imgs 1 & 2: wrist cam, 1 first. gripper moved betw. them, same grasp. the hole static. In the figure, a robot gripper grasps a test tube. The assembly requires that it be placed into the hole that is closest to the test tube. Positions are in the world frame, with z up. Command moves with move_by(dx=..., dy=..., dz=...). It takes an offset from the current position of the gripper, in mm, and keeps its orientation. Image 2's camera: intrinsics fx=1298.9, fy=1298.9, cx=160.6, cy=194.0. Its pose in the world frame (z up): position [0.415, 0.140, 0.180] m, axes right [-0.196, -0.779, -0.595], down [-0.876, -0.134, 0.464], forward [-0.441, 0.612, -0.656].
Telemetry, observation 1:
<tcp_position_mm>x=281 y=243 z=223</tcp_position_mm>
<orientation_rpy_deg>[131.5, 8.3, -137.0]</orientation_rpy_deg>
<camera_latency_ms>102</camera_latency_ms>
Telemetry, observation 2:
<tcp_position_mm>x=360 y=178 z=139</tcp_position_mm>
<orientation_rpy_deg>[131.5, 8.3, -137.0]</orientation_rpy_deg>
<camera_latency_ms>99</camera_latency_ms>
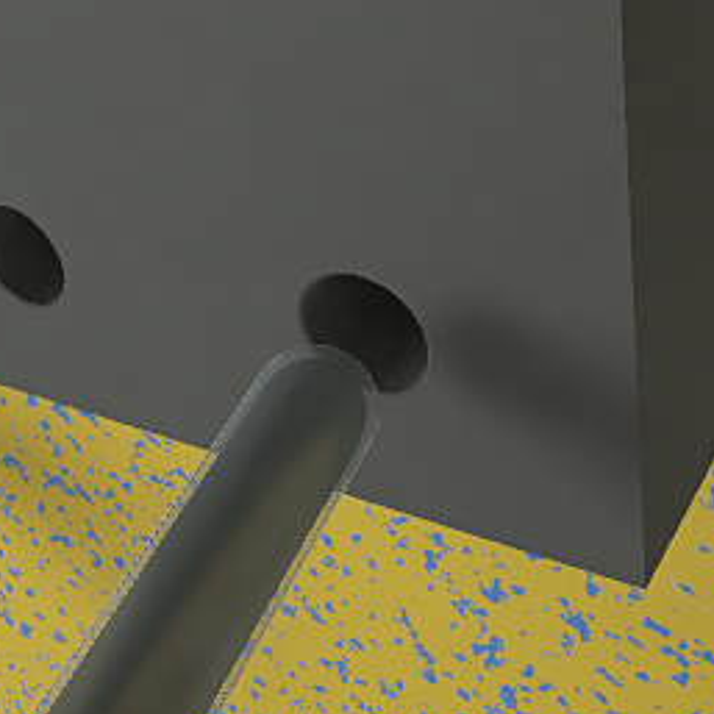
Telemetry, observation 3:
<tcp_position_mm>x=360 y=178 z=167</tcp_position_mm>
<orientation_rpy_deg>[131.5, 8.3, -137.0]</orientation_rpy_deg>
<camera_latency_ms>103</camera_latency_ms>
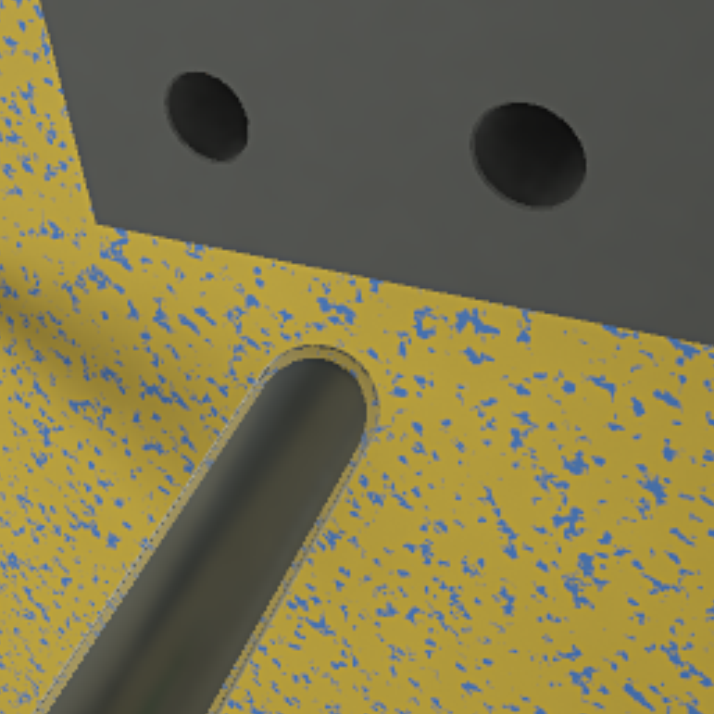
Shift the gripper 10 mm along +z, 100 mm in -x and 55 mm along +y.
move_by(dx=-100, dy=55, dz=10)
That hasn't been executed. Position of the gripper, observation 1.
x=281 y=243 z=223
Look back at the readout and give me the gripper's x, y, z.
x=360 y=178 z=167
